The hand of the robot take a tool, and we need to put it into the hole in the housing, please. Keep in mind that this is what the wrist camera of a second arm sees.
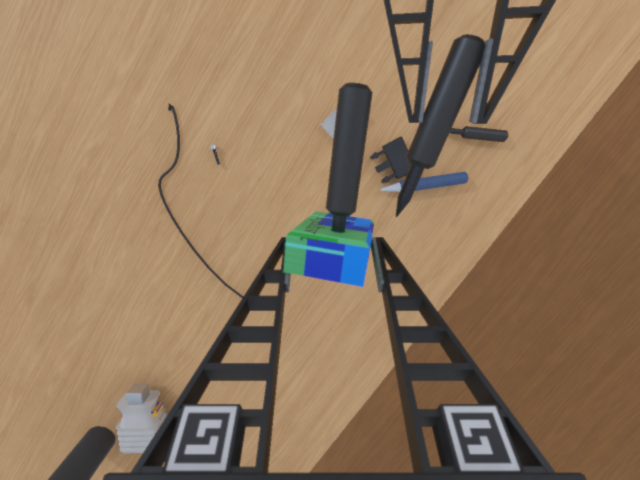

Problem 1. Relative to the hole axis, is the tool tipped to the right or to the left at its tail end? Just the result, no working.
Right

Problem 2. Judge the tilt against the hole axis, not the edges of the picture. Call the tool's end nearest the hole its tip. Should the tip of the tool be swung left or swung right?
It should be swung right.

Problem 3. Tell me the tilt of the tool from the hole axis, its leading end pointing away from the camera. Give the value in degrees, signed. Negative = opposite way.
+1

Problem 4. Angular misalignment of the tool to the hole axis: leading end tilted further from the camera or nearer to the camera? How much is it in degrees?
1° further

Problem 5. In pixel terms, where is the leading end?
[396, 216]

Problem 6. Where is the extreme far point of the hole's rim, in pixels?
[343, 221]

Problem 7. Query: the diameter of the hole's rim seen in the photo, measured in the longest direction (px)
14

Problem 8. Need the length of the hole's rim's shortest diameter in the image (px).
3

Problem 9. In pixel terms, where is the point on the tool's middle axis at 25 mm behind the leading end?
[418, 163]

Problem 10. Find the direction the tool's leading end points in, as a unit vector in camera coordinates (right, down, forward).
[-0.31, 0.89, 0.34]

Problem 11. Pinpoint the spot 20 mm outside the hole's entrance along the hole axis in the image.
[348, 180]

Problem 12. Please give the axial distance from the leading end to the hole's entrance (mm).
6.2

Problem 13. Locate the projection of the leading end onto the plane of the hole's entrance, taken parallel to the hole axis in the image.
[393, 229]
